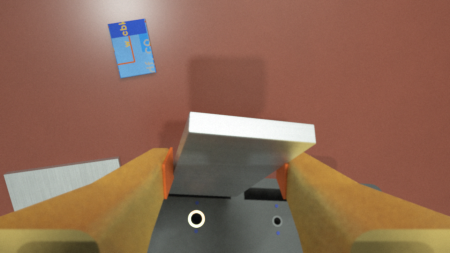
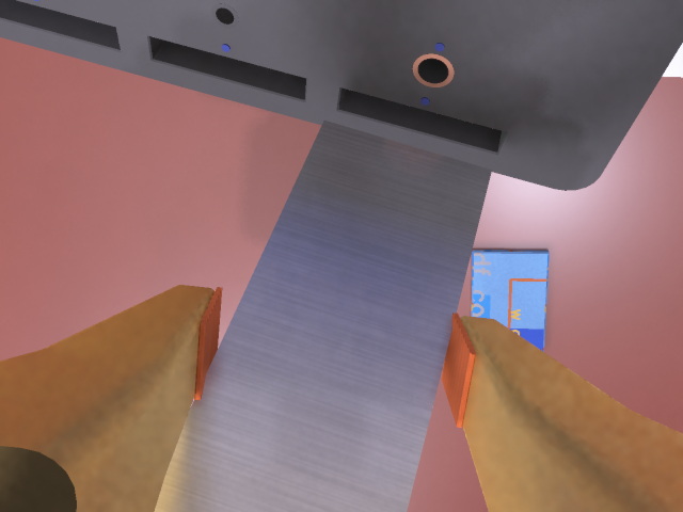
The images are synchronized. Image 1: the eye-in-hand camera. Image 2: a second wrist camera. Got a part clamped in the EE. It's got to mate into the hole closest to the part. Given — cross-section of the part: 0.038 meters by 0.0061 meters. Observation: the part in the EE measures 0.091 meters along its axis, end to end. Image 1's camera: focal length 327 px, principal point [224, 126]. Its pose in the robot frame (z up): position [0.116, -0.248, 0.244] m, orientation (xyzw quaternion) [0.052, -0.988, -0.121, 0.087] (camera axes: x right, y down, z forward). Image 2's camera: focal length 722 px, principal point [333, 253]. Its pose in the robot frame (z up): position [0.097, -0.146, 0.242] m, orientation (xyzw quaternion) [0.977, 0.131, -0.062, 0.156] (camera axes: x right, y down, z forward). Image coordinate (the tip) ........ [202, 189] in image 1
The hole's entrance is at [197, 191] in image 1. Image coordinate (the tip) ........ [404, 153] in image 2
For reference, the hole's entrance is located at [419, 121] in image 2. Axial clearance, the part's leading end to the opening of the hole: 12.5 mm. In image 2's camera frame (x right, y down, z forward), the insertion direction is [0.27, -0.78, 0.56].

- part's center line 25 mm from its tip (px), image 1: [211, 179]
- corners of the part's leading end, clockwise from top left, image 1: [166, 181], [236, 185], [236, 196], [166, 193]
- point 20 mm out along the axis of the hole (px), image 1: [202, 183]
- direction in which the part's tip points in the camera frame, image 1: [-0.23, 0.37, 0.90]
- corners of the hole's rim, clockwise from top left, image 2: [341, 88], [505, 133], [497, 153], [338, 110]
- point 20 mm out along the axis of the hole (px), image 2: [400, 184]
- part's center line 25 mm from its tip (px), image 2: [374, 239]
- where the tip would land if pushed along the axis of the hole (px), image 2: [416, 115]
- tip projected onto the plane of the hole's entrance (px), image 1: [199, 194]
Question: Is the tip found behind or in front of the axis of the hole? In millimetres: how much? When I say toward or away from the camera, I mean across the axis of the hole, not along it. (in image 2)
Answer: 2 mm in front
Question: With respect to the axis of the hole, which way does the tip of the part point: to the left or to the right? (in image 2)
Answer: right
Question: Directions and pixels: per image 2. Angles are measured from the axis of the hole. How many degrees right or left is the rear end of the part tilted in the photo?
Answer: 2° left.
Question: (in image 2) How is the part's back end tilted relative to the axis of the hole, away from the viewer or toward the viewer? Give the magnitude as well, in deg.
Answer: 1° toward
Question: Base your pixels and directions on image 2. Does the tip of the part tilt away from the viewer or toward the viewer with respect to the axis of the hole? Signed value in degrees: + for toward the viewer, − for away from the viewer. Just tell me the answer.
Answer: -1
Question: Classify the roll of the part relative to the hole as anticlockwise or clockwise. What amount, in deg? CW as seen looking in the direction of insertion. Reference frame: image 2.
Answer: 0°
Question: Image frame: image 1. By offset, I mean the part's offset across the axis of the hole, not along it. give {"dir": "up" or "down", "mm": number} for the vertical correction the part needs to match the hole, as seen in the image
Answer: {"dir": "up", "mm": 2}
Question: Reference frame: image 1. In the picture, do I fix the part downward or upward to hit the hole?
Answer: Fix it upward in the picture.
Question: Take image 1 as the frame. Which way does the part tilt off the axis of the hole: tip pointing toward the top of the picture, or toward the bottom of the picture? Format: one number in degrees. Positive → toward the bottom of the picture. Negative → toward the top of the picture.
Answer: -1
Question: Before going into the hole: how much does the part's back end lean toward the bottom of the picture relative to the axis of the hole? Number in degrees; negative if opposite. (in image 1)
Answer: +1
